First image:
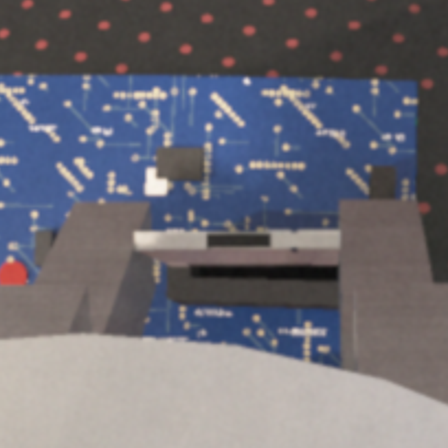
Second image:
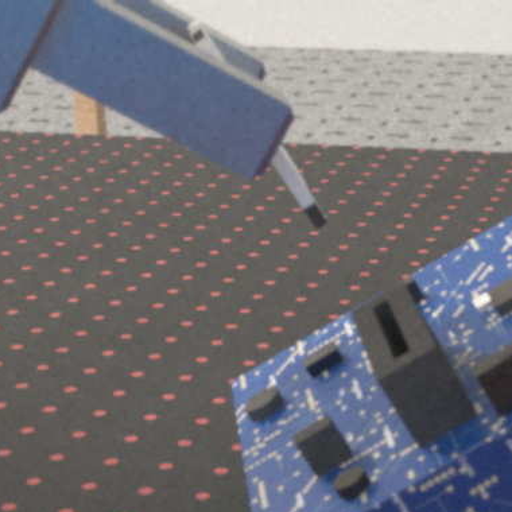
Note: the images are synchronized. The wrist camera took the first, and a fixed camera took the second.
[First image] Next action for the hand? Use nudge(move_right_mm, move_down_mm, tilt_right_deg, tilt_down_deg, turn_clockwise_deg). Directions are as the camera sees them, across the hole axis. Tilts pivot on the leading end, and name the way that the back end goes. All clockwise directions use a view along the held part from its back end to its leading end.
nudge(-0.1, -0.4, -1, -2, 2)
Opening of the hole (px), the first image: [265, 270]
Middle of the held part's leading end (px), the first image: [254, 258]
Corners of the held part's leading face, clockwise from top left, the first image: [171, 251], [337, 250], [337, 265], [171, 265]
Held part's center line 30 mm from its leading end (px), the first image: [238, 241]
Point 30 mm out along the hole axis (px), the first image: [250, 251]
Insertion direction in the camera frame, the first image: [0.02, 0.08, 1.00]
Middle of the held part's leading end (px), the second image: [311, 205]
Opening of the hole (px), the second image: [390, 328]
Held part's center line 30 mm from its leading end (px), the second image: [205, 46]
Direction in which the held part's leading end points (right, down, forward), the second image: [0.51, 0.77, 0.38]
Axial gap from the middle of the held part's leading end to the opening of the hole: 2.48 cm
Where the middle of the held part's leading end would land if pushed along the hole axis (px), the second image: [388, 329]
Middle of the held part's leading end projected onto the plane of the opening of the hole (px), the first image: [265, 273]
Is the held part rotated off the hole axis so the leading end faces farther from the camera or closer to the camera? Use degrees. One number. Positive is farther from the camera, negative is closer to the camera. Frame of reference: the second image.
1
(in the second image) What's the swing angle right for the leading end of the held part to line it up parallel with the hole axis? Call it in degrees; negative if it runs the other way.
-2
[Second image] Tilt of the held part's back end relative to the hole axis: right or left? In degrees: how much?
Left, 2 degrees
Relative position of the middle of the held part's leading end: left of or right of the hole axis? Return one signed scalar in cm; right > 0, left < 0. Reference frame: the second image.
-0.04
